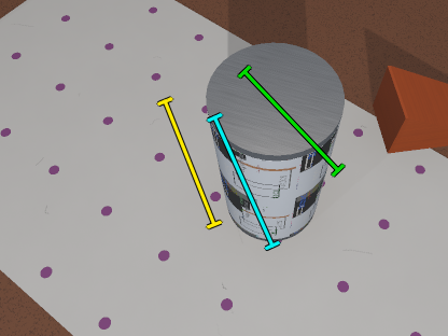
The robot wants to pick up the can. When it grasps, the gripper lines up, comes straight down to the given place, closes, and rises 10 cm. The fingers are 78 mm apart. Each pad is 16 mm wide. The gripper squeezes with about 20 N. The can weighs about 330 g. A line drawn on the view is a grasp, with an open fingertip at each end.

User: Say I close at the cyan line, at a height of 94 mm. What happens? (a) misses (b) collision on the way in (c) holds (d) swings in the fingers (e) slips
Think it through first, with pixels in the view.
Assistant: Open fingertips: [214, 117] and [272, 245]
Way in: a finger hits the can at [221, 77].
Answer: b
